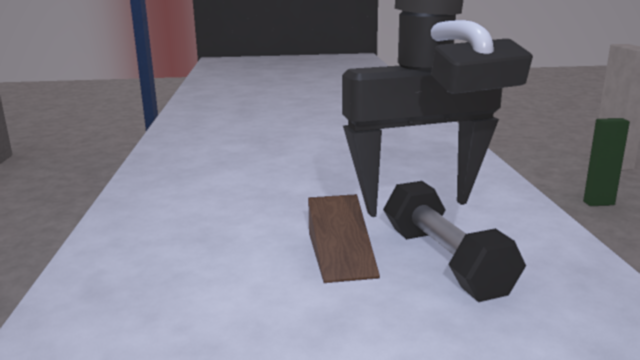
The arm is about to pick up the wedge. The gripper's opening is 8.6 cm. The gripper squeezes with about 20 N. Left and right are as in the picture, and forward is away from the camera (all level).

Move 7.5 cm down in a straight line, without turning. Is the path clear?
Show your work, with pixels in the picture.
Path of the gripper's tip: (417, 209) to (414, 279)
Height above the table: 6.5 cm to -1.0 cm
After 2.7 cm, a finger hits the dumbbell at (459, 230).
Answer: No.
